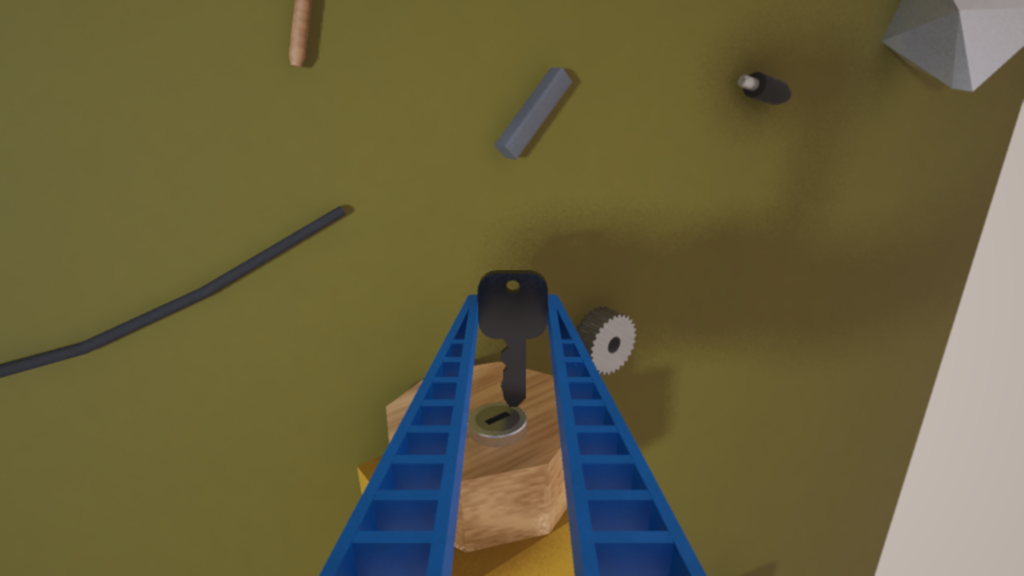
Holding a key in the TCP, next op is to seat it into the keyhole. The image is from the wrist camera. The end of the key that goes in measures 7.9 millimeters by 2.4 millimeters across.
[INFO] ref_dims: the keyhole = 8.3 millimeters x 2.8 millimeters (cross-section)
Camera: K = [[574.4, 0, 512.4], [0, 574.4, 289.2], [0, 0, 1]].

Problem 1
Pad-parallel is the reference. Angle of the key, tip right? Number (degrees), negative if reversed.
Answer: 0
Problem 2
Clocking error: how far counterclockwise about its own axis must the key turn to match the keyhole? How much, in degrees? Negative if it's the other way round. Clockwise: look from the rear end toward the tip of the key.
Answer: 37
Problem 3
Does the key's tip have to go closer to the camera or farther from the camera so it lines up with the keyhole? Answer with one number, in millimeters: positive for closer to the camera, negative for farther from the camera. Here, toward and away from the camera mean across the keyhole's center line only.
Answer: 4.5
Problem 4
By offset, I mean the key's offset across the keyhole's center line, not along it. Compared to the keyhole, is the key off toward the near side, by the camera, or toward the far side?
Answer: Toward the far side, 4.5 mm.
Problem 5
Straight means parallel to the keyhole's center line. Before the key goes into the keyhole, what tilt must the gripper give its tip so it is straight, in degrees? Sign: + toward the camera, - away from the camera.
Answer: -4°
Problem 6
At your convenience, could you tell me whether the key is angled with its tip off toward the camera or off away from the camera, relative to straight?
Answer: Toward
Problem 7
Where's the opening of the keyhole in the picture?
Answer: (497, 418)
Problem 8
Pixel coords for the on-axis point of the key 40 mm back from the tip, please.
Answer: (512, 285)
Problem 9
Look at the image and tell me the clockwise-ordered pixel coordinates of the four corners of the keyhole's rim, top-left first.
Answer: (483, 421), (505, 411), (510, 415), (489, 425)
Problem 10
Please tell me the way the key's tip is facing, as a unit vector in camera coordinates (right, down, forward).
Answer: [0.00, 0.95, 0.32]
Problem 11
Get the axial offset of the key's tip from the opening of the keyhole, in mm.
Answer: 1.5 mm
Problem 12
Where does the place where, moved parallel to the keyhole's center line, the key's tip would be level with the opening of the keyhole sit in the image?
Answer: (513, 409)
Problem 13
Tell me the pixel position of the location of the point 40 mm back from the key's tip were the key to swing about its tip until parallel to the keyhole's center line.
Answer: (508, 288)
